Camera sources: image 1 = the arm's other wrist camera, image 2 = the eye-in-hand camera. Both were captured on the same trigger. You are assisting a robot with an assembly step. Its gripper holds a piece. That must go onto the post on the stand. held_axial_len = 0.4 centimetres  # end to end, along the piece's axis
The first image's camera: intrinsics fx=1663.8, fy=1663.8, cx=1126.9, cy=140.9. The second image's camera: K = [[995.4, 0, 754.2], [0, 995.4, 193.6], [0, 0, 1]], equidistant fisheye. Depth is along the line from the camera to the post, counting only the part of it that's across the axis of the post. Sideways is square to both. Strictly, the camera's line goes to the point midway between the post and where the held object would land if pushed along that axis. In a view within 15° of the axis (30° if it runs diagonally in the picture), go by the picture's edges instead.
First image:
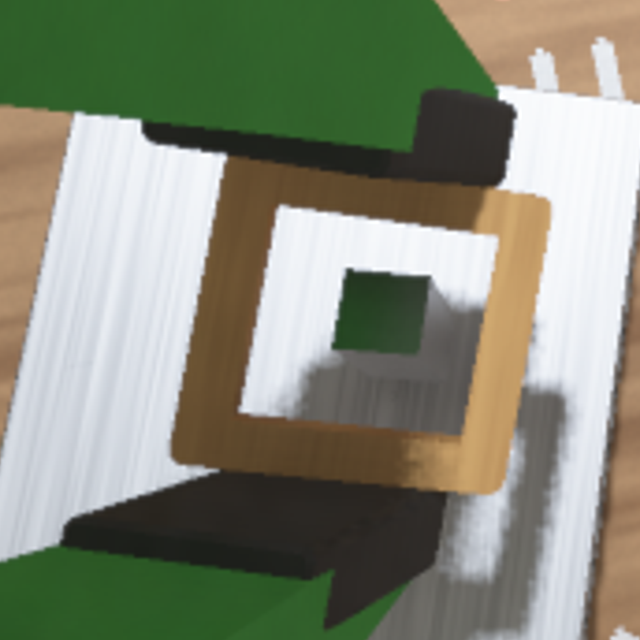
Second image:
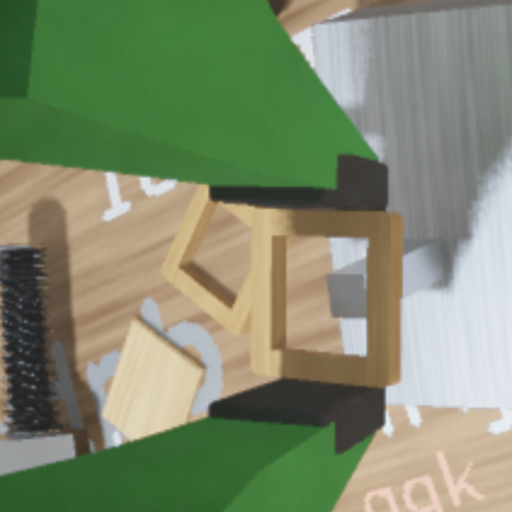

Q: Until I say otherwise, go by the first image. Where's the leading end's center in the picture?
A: (372,321)

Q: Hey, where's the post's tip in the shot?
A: (381,312)

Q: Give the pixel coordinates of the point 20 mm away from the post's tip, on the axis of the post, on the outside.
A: (353,281)

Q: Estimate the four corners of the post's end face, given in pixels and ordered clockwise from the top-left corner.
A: (344,268), (431,276), (418,355), (330,348)

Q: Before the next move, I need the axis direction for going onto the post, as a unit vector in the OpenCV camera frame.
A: [-0.30, 0.21, 0.93]

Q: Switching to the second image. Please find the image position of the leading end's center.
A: (331,295)

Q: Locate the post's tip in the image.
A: (347,296)

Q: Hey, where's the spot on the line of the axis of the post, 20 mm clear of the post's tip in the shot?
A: (282,329)

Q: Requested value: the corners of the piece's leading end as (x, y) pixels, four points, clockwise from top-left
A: (267,209), (404,212), (403,385), (266,371)

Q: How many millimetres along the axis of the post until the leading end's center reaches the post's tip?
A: 4.9 mm

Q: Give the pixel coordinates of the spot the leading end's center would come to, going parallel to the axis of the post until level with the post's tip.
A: (346,287)

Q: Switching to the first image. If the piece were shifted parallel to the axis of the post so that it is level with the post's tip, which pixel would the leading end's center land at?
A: (379,328)

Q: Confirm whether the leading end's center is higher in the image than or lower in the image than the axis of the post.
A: Lower

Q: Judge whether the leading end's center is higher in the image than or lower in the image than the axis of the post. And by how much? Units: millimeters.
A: Lower, 1.5 mm

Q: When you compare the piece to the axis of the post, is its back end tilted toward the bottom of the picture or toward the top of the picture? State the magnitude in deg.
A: Down, 12 degrees

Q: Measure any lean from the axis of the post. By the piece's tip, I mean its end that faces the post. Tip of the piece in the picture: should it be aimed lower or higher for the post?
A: lower

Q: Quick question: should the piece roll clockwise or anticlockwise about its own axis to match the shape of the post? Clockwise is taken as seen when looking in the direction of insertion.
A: Anticlockwise
